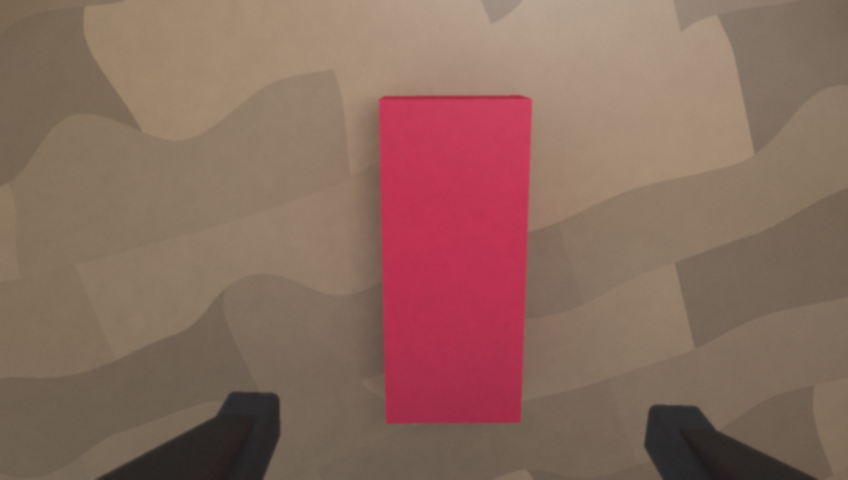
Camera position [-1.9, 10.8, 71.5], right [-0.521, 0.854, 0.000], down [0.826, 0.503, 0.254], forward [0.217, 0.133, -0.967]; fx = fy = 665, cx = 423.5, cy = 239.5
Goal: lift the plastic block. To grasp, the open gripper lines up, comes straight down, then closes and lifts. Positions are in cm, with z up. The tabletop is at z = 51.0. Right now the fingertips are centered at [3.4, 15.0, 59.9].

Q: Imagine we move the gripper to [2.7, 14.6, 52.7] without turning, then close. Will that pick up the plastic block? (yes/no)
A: yes

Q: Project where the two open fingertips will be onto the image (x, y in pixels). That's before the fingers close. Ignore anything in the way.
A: [331, 267] and [570, 275]

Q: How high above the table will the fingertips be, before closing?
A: 1.7 cm

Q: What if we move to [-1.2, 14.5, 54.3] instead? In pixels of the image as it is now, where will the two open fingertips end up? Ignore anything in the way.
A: [394, 161] and [665, 170]
